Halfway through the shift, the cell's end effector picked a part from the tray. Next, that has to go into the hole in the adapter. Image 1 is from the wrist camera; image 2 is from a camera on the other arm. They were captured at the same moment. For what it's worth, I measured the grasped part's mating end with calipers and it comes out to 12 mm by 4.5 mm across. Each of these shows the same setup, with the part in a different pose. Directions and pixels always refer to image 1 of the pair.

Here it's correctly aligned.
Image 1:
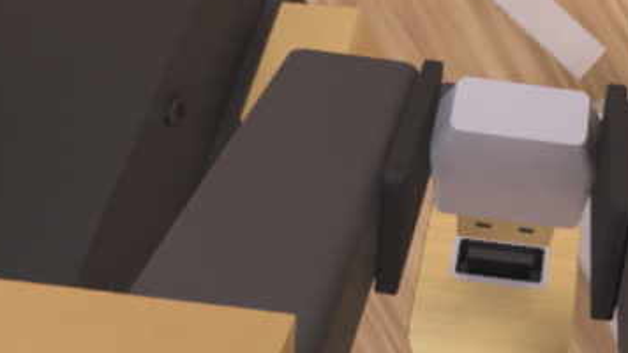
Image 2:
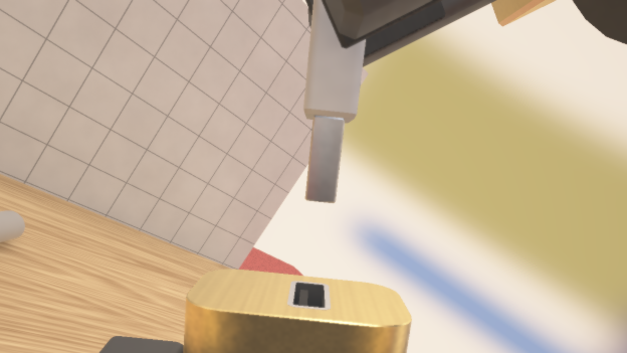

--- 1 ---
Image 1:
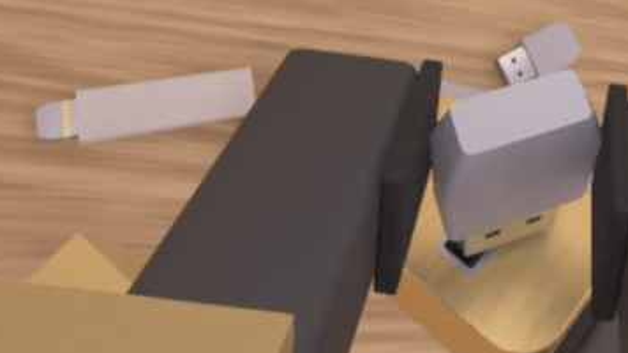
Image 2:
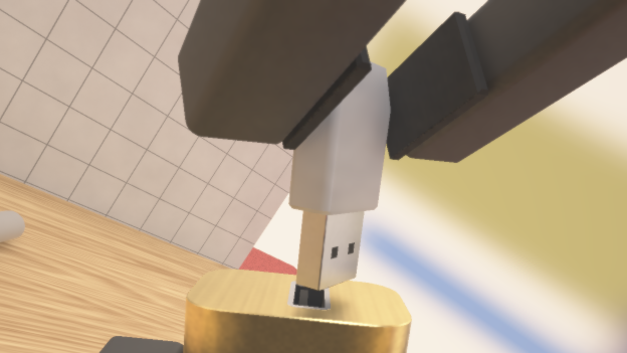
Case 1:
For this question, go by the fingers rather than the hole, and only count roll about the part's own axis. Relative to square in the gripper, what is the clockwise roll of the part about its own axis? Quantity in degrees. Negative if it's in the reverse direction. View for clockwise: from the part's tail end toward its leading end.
-26

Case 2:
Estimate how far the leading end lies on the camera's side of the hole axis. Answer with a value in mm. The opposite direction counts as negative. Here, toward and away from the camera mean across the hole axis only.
1.2

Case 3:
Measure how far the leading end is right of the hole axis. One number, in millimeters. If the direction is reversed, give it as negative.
2.4

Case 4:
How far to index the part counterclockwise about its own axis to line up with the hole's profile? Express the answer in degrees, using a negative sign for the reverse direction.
33

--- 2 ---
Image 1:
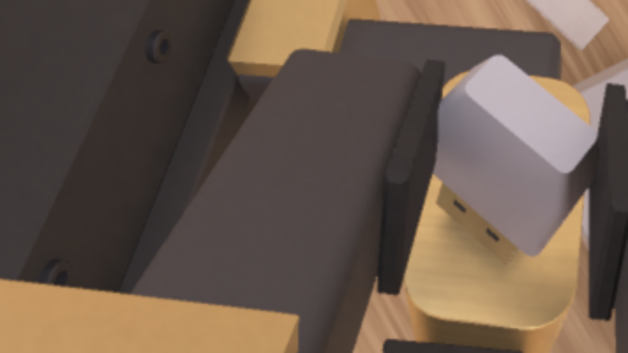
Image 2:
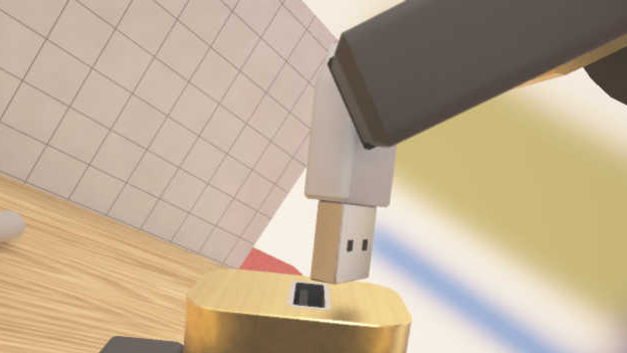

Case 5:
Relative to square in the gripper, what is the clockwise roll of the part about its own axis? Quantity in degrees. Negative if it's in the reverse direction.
31

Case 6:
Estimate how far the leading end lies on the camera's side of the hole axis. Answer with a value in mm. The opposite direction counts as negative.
4.5

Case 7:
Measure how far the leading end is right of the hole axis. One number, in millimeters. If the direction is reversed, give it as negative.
-2.4

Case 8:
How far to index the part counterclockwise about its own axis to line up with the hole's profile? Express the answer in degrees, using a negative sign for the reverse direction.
31

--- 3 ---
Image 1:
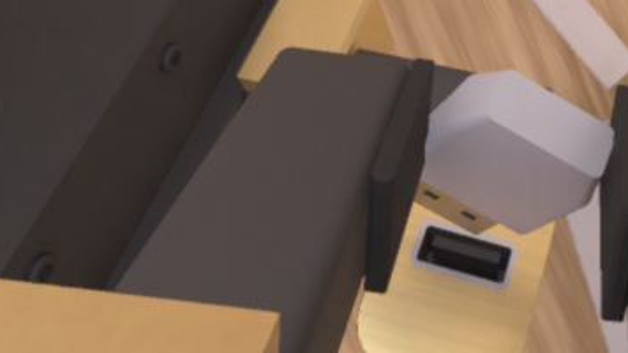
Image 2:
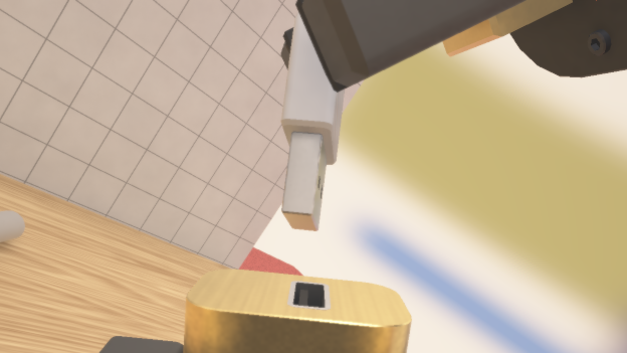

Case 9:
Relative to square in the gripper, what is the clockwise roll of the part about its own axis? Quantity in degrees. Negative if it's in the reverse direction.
16

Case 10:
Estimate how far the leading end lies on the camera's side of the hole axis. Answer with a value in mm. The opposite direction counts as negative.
-3.6

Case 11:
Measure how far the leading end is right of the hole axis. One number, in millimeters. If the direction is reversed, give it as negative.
-2.7

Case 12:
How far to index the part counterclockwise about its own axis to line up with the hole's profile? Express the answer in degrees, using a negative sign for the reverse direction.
7

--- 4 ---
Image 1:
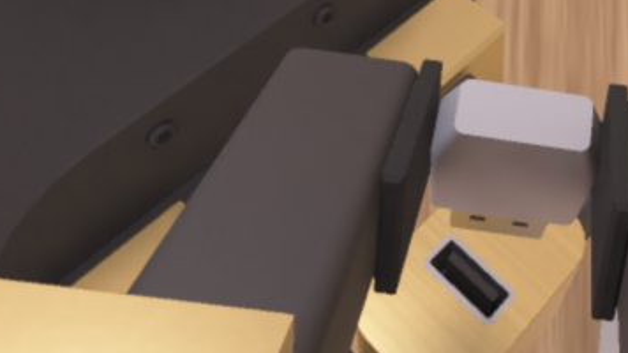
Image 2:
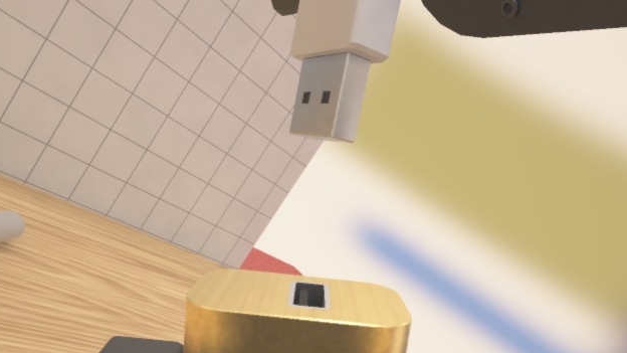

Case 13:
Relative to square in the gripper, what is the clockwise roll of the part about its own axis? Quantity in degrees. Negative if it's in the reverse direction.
0

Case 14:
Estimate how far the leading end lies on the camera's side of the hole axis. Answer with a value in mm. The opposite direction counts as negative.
0.1

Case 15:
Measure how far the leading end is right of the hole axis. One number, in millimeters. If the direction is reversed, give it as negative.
1.9

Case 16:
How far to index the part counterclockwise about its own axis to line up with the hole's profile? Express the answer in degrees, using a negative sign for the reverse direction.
-34
